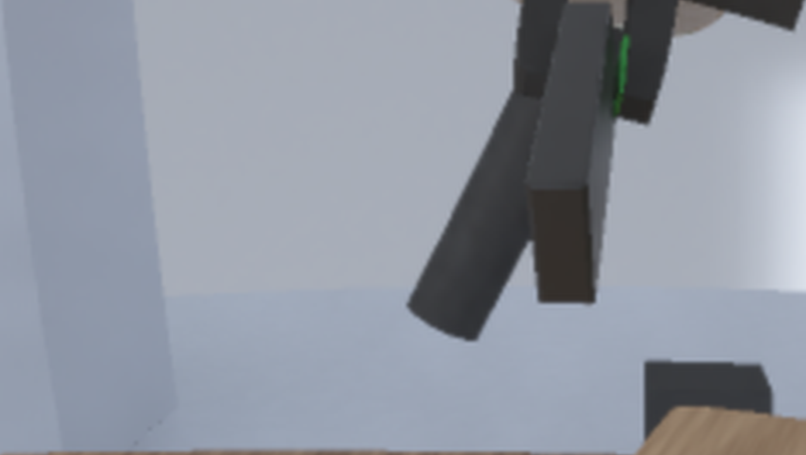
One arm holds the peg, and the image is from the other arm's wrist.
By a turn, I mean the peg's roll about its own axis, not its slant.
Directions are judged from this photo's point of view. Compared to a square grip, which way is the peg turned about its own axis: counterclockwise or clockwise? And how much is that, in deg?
16.3° counterclockwise
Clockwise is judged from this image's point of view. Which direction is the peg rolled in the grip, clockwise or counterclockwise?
Counterclockwise
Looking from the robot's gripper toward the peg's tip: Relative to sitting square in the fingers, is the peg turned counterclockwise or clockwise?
Clockwise
